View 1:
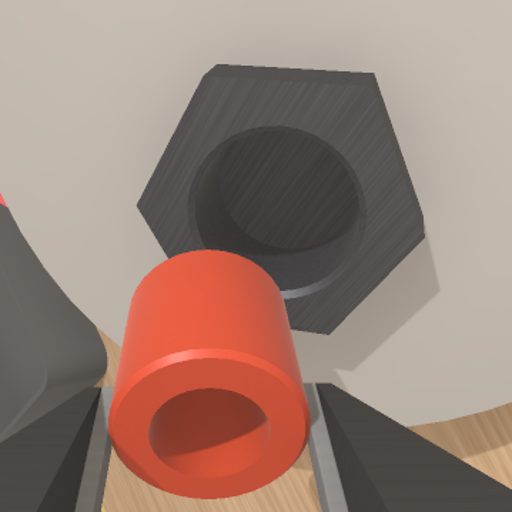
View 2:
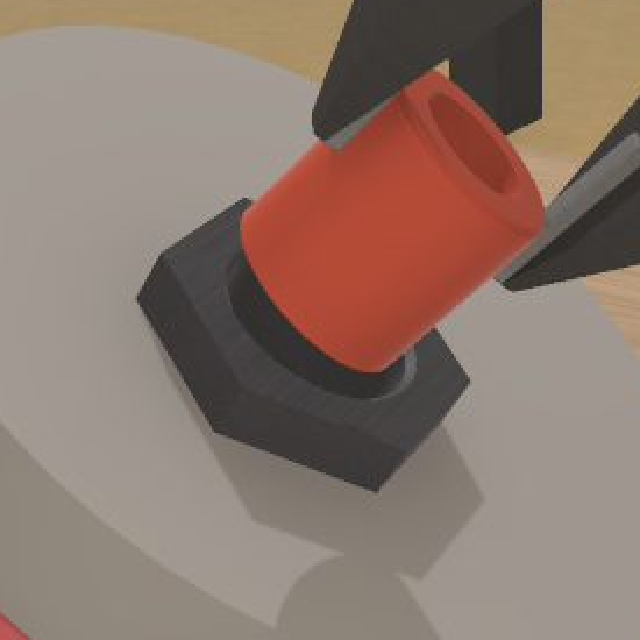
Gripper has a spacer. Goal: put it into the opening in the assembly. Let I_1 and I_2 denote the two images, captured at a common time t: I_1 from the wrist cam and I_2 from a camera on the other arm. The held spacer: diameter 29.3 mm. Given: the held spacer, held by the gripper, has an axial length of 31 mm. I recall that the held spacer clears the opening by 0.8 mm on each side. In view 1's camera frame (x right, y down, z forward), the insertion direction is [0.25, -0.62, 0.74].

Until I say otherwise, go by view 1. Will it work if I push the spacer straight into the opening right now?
No. Tilt the spacer's back end 14° to the left and 7° further from the camera, pivoting on its leading end. Move the spacer 4 mm to the right and 17 mm nearer to the camera. Then push it straight in.
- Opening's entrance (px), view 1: [273, 220]
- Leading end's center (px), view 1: [207, 323]
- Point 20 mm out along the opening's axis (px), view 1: [252, 272]
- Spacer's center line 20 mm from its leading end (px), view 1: [208, 390]
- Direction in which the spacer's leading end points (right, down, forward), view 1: [-0.01, -0.62, 0.79]
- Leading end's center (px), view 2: [318, 288]
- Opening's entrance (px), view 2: [322, 319]
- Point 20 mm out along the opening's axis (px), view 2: [386, 222]
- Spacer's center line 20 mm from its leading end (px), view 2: [418, 196]
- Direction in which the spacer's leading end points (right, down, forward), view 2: [-0.70, 0.52, 0.48]
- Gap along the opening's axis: 15 mm
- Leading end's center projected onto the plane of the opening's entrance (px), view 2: [272, 360]
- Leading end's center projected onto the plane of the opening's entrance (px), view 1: [225, 284]
